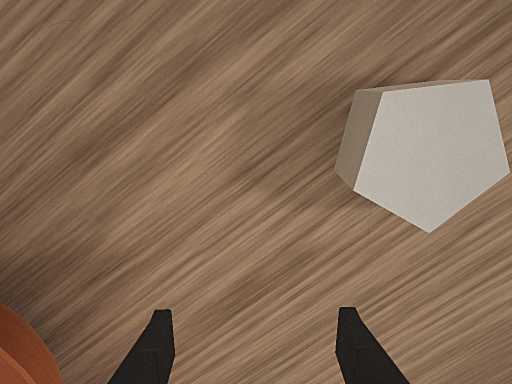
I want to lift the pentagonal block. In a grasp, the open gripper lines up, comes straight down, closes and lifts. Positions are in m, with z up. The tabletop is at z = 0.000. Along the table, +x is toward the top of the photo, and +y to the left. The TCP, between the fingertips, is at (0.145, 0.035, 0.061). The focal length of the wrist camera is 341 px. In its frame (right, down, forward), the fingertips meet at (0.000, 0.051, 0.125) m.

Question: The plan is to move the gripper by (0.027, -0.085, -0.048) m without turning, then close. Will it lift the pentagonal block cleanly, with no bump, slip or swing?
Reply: No
